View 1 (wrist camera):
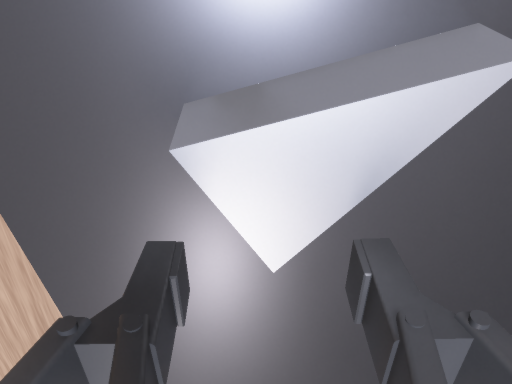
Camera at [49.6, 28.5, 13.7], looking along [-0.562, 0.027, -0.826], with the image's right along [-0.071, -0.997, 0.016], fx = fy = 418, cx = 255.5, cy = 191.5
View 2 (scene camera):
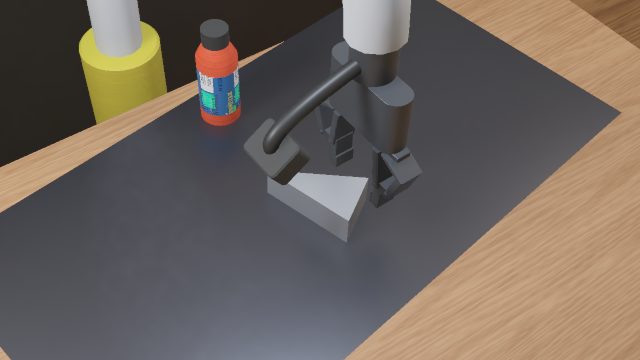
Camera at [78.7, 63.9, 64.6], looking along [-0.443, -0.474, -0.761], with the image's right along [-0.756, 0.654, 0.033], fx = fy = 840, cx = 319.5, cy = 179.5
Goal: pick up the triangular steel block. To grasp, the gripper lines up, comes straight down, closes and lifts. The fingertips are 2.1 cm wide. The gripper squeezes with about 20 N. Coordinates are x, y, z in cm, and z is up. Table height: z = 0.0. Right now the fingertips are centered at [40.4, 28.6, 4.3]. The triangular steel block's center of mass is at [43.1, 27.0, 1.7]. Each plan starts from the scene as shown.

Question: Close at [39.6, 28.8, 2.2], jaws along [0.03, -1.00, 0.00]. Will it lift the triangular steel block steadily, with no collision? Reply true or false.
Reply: false

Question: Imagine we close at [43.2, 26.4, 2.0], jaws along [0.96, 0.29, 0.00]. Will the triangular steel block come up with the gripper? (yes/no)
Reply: yes

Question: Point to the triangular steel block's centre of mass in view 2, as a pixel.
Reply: [327, 200]

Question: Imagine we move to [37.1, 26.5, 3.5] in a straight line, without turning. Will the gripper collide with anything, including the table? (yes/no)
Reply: no

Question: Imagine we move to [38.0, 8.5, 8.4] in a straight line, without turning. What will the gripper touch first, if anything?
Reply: Nothing
